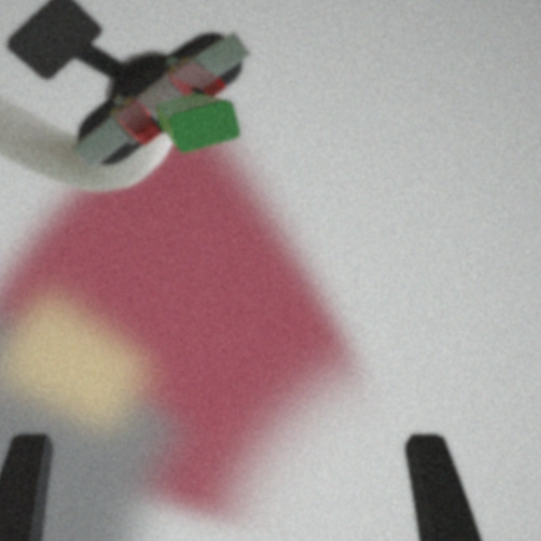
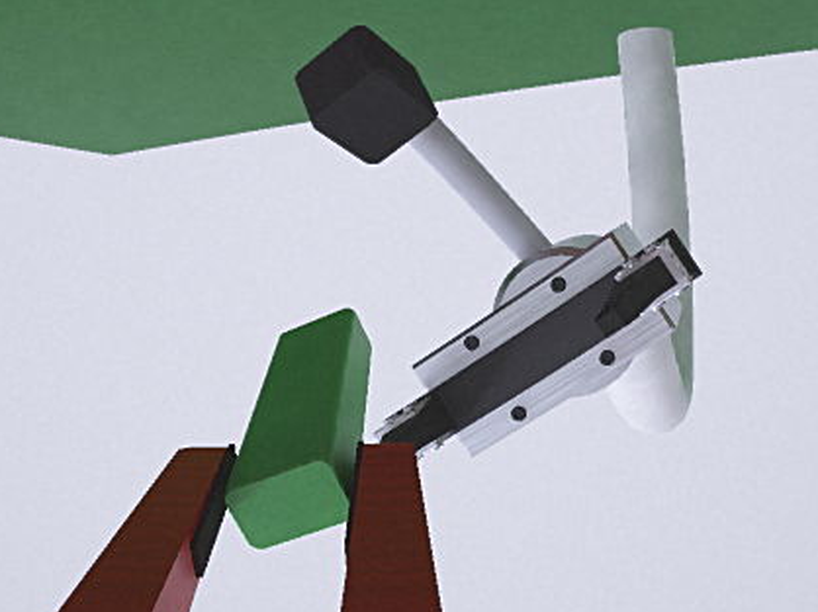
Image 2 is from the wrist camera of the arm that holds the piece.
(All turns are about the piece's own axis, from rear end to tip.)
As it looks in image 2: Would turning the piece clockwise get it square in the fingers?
Yes
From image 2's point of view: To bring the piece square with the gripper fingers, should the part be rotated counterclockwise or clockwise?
Clockwise
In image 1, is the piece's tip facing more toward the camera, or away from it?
Toward
